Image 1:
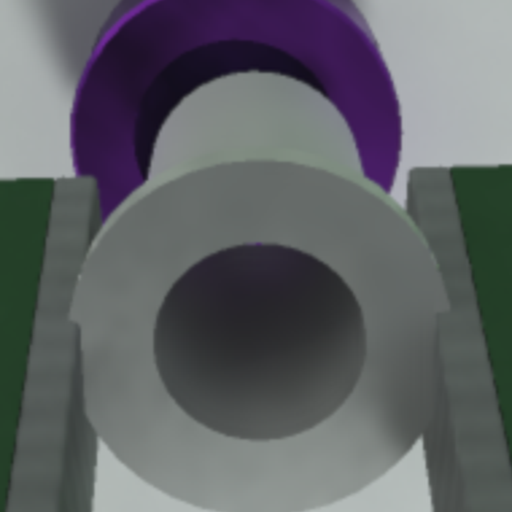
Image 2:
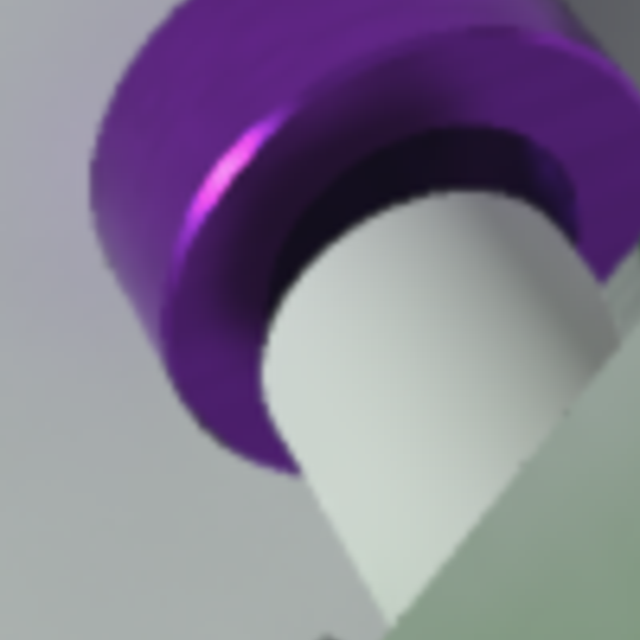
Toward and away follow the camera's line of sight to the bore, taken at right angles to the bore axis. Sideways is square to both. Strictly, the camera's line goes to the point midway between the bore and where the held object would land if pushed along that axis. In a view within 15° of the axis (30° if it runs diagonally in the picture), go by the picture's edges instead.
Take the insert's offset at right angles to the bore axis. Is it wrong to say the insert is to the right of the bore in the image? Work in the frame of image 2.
Yes
